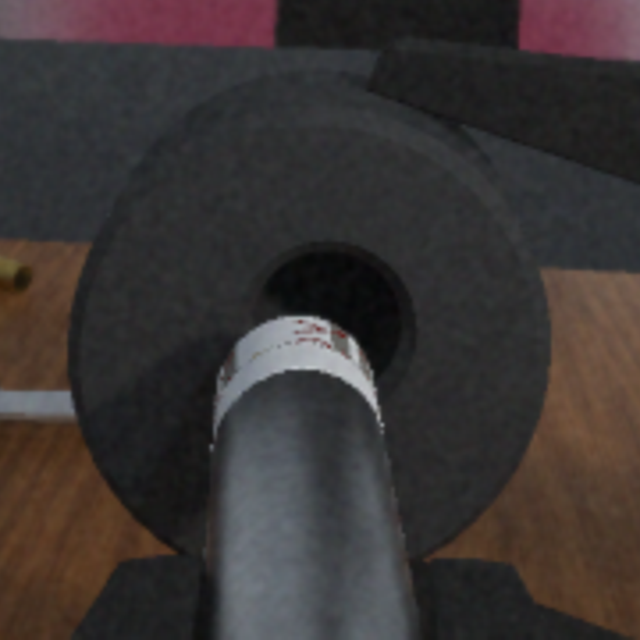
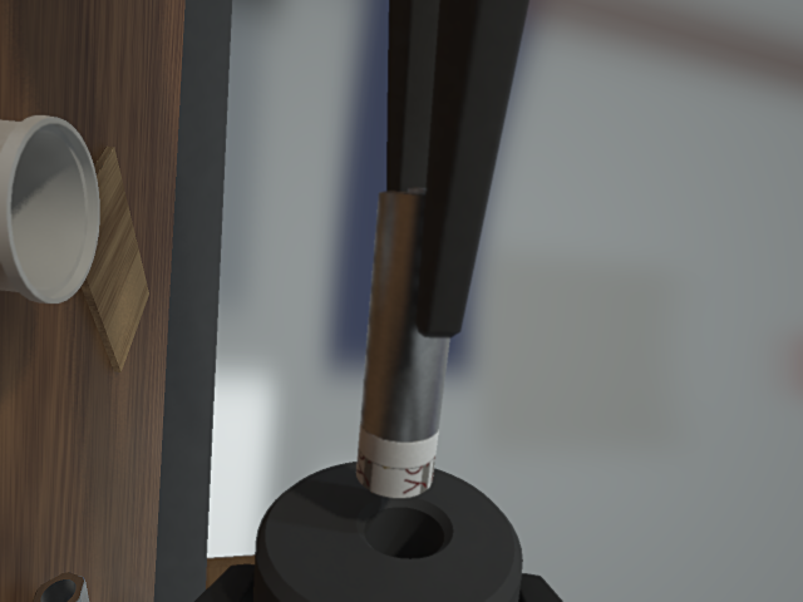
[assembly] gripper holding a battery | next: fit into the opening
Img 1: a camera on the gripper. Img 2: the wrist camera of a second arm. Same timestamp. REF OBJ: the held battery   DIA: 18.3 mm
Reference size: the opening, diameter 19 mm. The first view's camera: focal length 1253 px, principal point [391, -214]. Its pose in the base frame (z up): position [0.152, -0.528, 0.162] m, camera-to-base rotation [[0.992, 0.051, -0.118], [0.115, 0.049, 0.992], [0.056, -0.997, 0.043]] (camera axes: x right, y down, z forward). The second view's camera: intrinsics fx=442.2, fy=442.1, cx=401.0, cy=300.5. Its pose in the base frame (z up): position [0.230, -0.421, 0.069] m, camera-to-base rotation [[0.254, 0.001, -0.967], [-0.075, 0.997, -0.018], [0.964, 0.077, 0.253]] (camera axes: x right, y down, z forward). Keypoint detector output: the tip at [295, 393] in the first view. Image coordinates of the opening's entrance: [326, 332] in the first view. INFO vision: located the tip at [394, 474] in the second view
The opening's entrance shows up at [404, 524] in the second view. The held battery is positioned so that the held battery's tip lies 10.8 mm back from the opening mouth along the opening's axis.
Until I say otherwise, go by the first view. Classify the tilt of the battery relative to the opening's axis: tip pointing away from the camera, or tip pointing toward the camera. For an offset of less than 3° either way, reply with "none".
none
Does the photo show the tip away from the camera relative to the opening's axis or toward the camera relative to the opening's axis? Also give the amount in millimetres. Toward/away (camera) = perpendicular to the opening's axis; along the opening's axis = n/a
away, 2.6 mm
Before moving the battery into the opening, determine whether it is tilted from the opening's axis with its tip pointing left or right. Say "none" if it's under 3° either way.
left
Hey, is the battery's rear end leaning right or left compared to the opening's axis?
right
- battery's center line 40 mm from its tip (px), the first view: [309, 620]
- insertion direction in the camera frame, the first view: [-0.04, 0.01, 1.00]
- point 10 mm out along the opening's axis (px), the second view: [408, 484]
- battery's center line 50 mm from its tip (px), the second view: [415, 266]
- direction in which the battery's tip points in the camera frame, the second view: [-0.09, 0.97, 0.21]
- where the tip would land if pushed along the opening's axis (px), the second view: [390, 516]
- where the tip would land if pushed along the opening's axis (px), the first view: [298, 351]
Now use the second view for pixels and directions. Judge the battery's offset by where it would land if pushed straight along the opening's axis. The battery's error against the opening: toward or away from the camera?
Away
